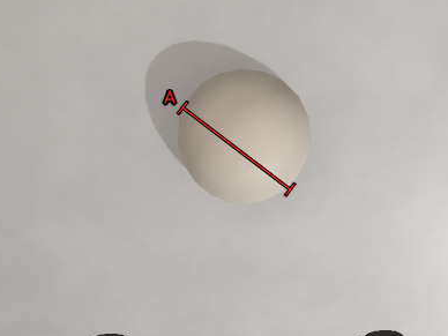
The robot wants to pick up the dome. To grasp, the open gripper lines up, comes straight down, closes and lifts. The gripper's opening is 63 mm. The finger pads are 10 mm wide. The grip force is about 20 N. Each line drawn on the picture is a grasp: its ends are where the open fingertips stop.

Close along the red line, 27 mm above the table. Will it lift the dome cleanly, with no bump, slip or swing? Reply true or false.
false
